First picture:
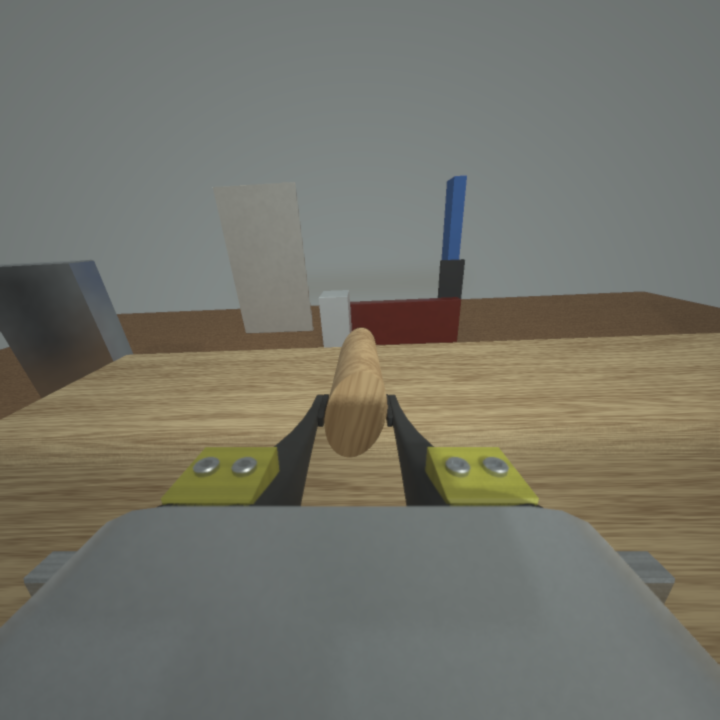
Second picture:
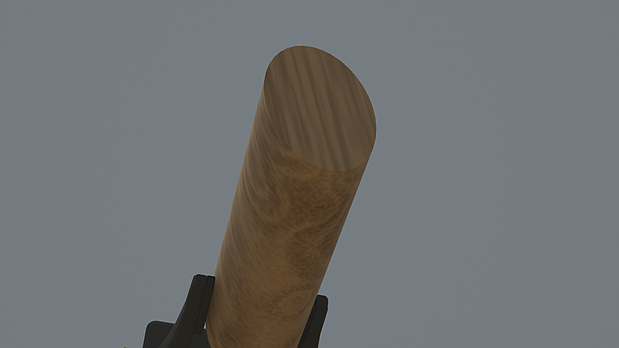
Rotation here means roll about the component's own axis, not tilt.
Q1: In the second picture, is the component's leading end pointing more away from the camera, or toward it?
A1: toward
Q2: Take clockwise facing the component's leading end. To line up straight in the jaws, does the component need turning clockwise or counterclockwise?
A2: clockwise
